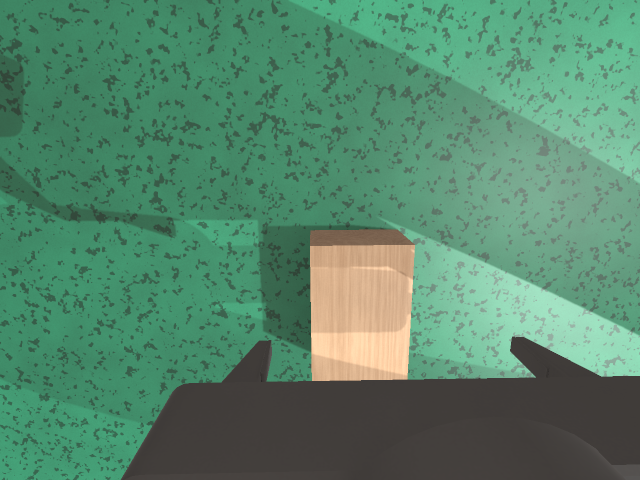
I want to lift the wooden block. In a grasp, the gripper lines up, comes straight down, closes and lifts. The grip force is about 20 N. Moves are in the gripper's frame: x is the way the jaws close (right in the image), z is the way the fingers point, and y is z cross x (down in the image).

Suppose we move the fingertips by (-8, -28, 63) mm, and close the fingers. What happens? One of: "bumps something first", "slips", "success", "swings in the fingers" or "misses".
success

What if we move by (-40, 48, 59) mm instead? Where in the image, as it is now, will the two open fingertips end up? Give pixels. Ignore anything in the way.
(222, 367) and (391, 364)

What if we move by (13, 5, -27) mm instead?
(298, 394) and (578, 389)

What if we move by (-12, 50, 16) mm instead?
(254, 416) and (460, 413)

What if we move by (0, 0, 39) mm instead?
(279, 311) and (473, 308)

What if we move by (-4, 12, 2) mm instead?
(263, 369) and (496, 365)

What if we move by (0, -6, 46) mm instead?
(280, 296) and (469, 294)

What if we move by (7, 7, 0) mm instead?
(286, 360) and (522, 356)

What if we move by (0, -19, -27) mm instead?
(261, 339) and (556, 335)
